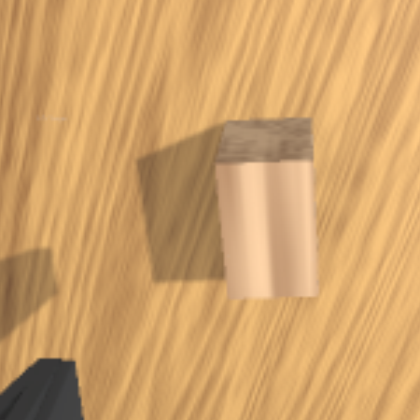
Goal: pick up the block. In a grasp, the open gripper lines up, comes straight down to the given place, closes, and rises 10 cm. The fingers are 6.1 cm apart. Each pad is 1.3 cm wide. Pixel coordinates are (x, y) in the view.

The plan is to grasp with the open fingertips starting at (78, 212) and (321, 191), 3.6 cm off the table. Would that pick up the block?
No.
